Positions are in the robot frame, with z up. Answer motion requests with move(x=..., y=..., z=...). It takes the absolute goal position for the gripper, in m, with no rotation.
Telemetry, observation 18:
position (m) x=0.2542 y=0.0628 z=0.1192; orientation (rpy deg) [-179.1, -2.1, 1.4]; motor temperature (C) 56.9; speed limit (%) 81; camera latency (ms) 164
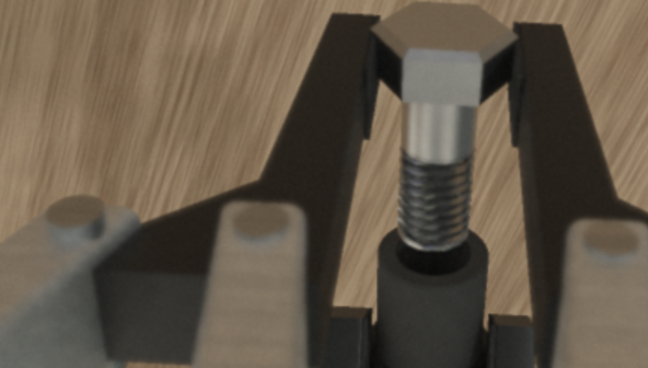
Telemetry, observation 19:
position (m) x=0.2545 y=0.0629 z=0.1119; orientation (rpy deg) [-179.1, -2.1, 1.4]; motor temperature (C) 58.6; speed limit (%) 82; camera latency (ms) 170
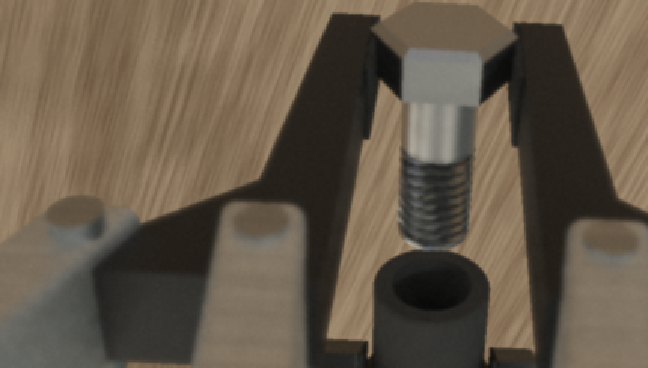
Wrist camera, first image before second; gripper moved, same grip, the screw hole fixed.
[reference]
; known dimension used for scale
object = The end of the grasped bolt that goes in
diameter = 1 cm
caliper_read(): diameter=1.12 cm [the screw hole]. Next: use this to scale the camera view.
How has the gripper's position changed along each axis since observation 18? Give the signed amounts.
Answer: x=0.0003 y=0.0001 z=-0.0073
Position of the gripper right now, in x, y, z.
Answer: x=0.2545 y=0.0629 z=0.1119
